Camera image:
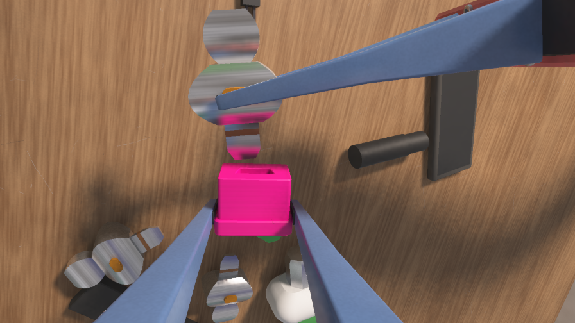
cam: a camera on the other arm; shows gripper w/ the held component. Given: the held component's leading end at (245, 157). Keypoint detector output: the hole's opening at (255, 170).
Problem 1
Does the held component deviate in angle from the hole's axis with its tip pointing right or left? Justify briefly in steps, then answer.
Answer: Tip at (245, 157)
50 mm back along its center line: (232, 32)
If it were straight, that would be at (247, 32)
The difference has a component of 15.2 px left
At about 2.68 px/mm, that's 15.2 / 2.68 = 5.7 mm
Its rear end leans asin(5.7 / 50) = 7° that way, so its tip points right
=> right
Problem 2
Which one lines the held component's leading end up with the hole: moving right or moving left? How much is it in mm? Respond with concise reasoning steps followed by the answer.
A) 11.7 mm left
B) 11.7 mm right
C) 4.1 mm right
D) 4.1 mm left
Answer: Tip at (245, 157), hole at (255, 170)
Gap along the axis ≈ 3.0 mm
Pushed straight in, it lands at (245, 164)
Its miss has a component of 9.8 px left
Scale that way ≈ 2.39 px/mm
Offset = 9.8 / 2.39 = 4.1 mm
=> C
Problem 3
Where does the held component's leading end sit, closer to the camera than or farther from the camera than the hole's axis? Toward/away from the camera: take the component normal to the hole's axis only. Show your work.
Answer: Tip at (245, 157), hole at (255, 170)
Gap along the axis ≈ 3.0 mm
Pushed straight in, it lands at (245, 164)
Its miss has a component of 6.1 px farther from the camera
Scale that way ≈ 0.77 px/mm
Offset = 6.1 / 0.77 = 7.9 mm
=> farther
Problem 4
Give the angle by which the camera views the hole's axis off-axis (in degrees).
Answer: 70°
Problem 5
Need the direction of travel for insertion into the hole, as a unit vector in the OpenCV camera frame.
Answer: [-0.05, 0.95, 0.30]
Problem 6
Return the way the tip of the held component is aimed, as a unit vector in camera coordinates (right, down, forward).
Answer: [0.06, 0.94, 0.33]
